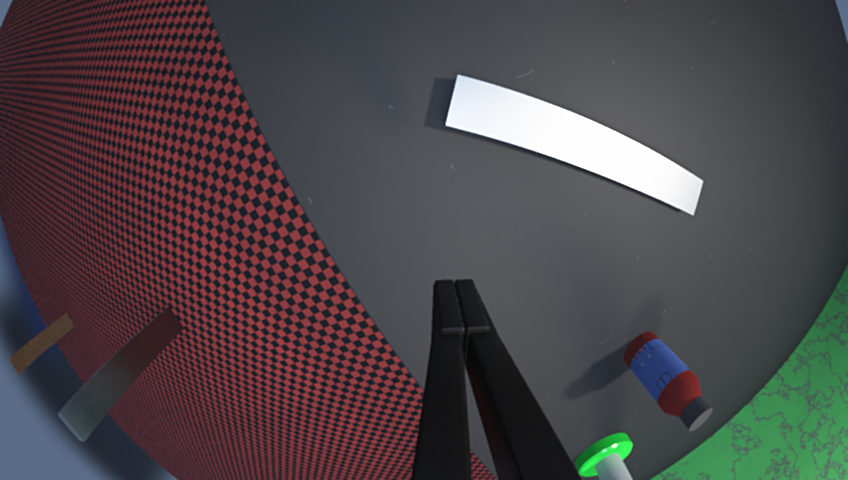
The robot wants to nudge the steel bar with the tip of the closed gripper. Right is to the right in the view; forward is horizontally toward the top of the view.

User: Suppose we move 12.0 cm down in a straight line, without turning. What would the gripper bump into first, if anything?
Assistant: The table
